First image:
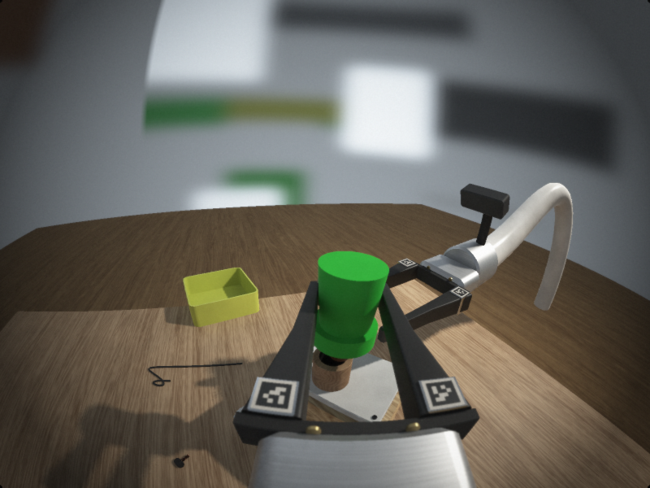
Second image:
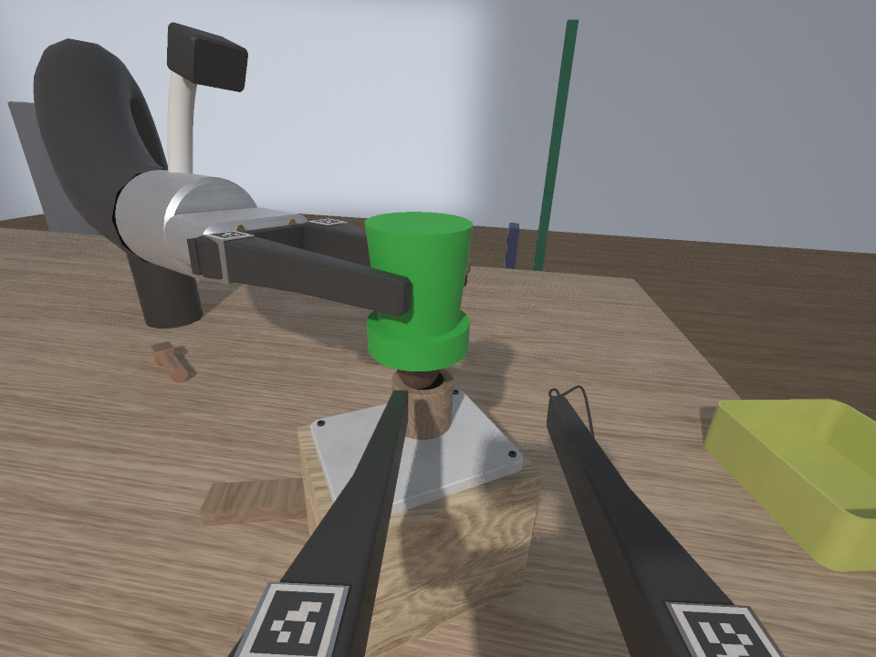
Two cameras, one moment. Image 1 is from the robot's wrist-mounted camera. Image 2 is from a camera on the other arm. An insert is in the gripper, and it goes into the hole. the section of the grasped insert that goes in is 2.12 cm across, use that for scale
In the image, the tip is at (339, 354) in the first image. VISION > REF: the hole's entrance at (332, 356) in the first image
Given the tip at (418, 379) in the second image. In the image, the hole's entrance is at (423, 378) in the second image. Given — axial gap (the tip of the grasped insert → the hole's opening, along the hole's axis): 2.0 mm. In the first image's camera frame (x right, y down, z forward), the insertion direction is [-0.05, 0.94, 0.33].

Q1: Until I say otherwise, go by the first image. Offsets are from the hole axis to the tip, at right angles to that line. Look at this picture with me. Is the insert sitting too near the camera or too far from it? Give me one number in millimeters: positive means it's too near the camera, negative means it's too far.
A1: -1.0 mm
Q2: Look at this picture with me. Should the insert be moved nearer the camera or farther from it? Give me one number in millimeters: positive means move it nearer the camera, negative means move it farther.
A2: +1.0 mm
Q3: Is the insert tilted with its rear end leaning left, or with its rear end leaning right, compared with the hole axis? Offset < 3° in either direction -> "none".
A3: none
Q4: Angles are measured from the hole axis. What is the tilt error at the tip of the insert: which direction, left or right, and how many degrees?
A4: Left, 2°
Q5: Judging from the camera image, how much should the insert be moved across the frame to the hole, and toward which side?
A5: 5.2 mm toward the left
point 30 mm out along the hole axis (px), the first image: (335, 328)
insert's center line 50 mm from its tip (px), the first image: (348, 303)
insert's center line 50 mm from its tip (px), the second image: (418, 287)
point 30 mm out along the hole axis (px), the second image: (424, 326)
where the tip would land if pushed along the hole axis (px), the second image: (418, 383)
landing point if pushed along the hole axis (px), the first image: (339, 356)
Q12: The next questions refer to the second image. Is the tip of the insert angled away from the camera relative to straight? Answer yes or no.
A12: yes
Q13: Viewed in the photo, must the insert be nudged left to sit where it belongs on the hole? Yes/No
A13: No
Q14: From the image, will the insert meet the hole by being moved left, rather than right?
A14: No
